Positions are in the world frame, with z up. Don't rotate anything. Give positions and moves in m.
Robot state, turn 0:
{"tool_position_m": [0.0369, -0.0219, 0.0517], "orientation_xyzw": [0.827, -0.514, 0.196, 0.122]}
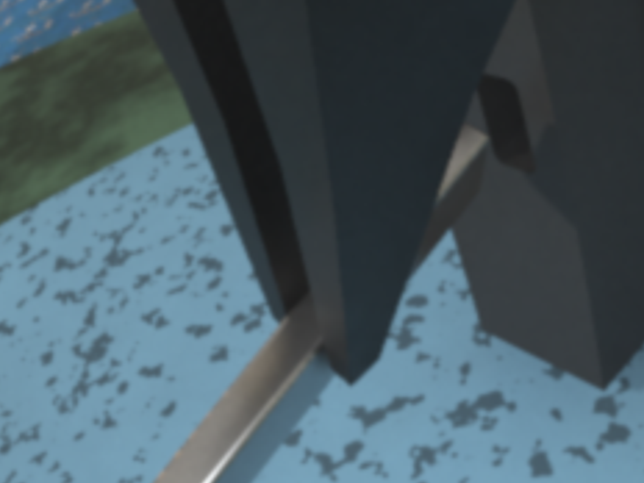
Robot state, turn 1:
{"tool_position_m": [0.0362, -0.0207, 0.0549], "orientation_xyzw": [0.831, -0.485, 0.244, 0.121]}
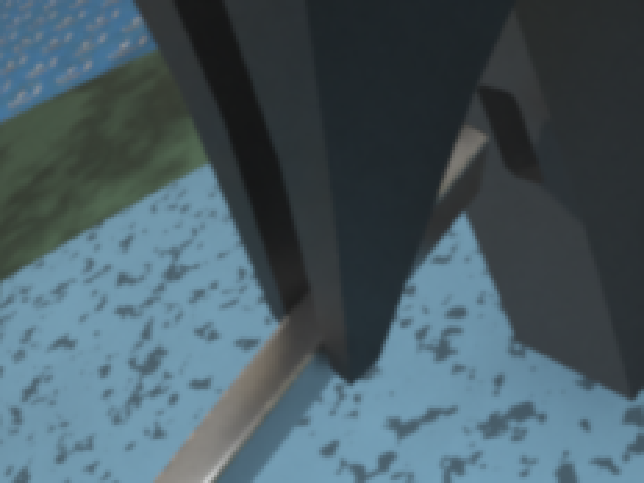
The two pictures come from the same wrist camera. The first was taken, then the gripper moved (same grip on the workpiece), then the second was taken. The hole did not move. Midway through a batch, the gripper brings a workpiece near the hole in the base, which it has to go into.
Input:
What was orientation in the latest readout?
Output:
[0.831, -0.485, 0.244, 0.121]

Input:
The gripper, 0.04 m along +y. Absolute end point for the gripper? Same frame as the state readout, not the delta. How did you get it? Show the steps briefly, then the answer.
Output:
Now at [0.0362, -0.0207, 0.0549]
Move by [0.0000, 0.0400, 0.0000]
x: 0.0362 + 0.0000 = 0.0362
y: -0.0207 + 0.0400 = 0.0193
z: 0.0549 + 0.0000 = 0.0549
Answer: [0.0362, 0.0193, 0.0549]
